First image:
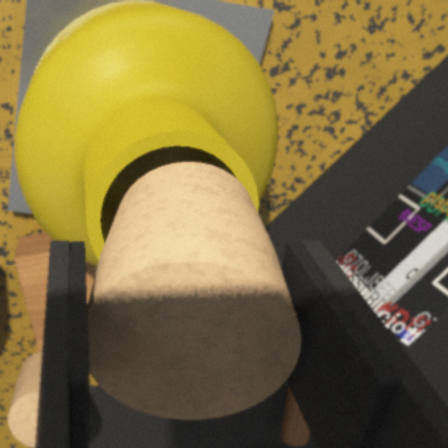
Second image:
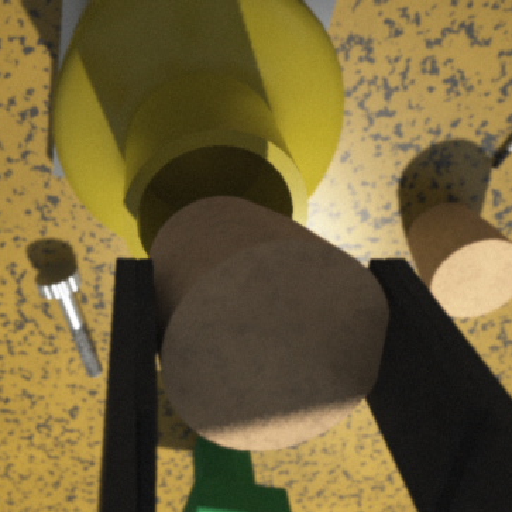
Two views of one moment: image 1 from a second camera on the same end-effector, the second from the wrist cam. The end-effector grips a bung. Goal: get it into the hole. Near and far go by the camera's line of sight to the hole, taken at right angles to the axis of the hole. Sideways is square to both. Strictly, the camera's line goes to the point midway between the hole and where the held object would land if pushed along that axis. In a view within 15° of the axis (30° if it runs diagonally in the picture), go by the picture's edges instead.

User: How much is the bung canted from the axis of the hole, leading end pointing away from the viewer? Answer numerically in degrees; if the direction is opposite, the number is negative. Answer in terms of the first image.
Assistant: -6.6

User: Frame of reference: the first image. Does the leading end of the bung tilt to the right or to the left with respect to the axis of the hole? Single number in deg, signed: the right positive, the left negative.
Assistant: 11.8

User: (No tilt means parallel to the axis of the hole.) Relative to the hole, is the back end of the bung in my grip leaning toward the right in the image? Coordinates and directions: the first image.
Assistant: No

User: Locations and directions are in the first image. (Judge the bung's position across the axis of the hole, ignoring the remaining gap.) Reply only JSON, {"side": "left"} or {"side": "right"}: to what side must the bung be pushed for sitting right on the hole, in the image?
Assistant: {"side": "left"}

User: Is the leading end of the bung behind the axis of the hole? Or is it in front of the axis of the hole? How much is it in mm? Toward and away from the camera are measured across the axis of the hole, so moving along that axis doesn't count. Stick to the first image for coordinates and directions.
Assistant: in front, 2.7 mm

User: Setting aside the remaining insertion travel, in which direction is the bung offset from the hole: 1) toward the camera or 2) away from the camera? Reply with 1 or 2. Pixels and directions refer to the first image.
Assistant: 1
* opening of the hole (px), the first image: [172, 218]
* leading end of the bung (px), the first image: [184, 224]
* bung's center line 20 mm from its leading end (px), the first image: [185, 285]
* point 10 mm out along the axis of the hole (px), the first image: [179, 235]
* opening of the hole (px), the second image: [214, 221]
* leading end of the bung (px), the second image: [217, 266]
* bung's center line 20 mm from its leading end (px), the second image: [245, 307]
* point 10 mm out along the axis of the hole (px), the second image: [219, 245]
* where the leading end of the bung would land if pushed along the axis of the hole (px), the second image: [211, 235]
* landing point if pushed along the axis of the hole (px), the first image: [175, 204]

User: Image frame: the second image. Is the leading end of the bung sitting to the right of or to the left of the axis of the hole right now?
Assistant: left

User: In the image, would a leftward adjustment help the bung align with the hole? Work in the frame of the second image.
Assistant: No
